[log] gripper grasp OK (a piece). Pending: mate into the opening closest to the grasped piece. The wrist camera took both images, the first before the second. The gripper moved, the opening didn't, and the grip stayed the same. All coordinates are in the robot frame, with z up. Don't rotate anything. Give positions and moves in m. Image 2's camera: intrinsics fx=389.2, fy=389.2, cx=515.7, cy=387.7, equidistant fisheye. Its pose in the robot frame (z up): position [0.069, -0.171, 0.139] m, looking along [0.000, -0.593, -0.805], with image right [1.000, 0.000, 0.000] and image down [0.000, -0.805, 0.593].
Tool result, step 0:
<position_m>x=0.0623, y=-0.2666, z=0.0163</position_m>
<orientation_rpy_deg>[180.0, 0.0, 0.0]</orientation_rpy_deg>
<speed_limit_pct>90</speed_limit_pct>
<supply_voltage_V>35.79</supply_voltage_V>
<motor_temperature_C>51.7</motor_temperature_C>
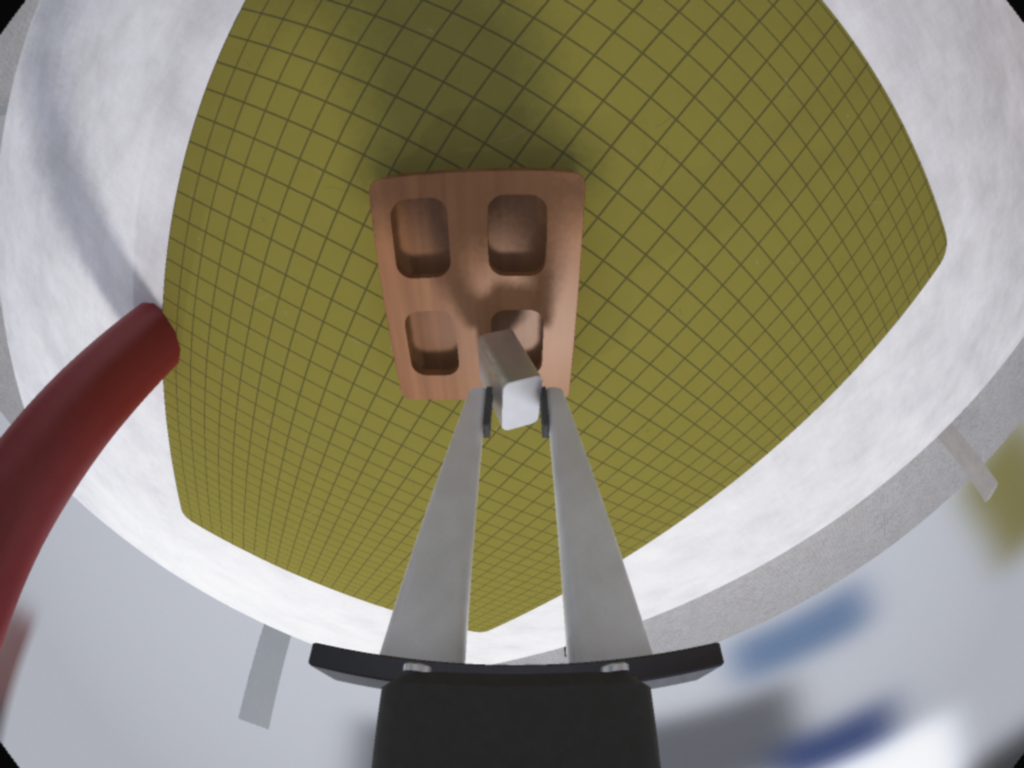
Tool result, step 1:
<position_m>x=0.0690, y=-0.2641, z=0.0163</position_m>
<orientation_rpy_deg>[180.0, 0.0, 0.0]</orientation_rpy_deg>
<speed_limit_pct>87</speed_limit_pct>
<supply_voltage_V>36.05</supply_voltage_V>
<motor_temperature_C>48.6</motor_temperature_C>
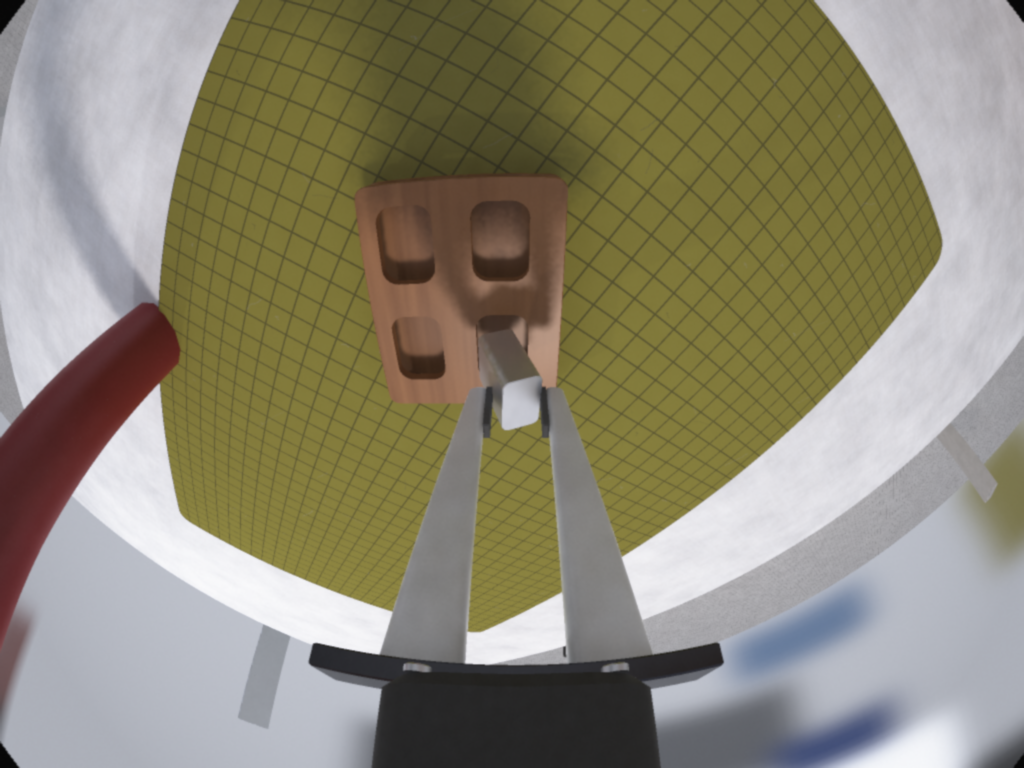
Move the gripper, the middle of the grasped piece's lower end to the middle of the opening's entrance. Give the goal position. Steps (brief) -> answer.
Now at x=0.0690, y=-0.2641, z=0.0163
Move by x=0.0024, y=-0.0029, z=-0.0109
x: 0.0690 + 0.0024 = 0.0714
y: -0.2641 - 0.0029 = -0.2670
z: 0.0163 - 0.0109 = 0.0054
=> x=0.0714, y=-0.2670, z=0.0054

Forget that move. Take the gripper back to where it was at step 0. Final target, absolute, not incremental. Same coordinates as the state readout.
x=0.0623, y=-0.2666, z=0.0163

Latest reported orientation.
[180.0, 0.0, 0.0]
